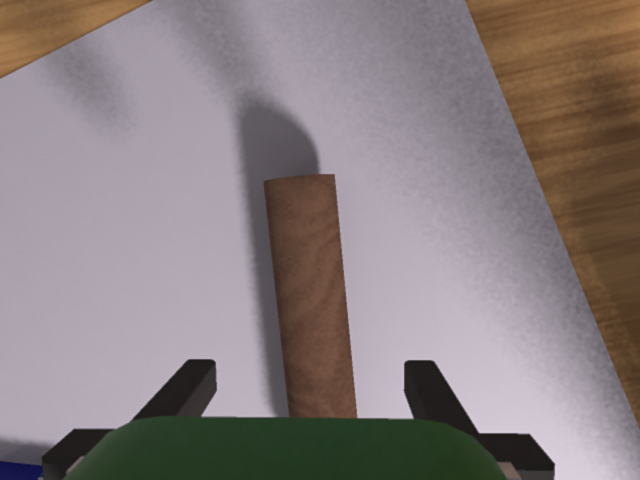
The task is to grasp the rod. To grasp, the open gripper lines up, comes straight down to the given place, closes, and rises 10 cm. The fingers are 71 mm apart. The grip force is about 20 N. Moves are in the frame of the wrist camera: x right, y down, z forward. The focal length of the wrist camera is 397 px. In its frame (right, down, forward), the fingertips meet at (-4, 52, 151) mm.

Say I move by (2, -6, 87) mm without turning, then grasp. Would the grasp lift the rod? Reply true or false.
true

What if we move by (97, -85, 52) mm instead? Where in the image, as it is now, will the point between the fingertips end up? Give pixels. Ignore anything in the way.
(502, 175)

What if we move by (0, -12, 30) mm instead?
(311, 327)

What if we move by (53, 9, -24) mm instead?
(474, 430)

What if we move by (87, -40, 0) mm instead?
(537, 270)

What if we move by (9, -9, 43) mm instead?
(329, 327)

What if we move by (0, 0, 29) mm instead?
(311, 354)

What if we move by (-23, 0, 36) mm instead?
(261, 350)
